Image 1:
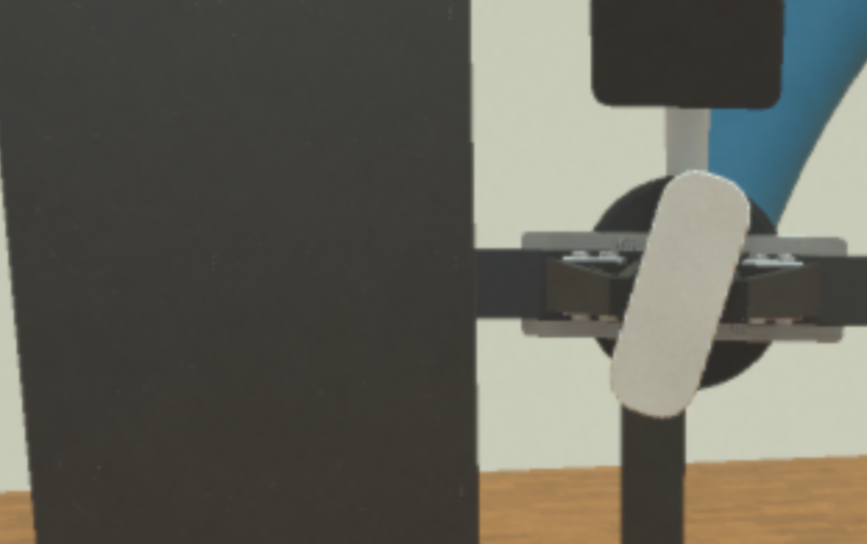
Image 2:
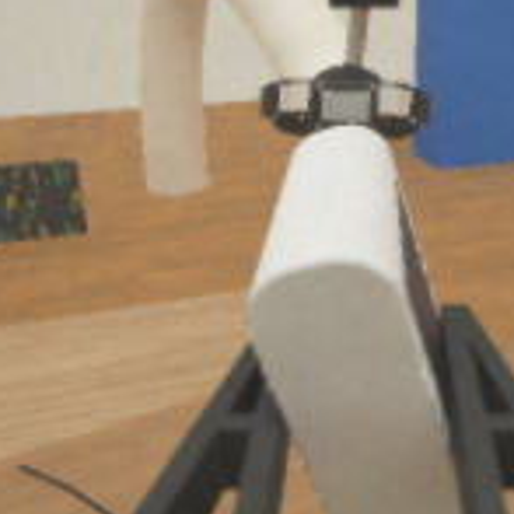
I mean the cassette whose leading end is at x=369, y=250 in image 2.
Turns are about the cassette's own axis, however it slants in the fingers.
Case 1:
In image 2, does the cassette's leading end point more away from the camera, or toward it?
away
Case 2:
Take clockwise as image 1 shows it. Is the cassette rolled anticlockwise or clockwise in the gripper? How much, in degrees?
clockwise, 17°
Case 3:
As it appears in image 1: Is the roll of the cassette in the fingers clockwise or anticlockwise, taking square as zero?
clockwise
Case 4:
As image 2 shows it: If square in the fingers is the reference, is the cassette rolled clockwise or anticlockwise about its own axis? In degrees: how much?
anticlockwise, 17°
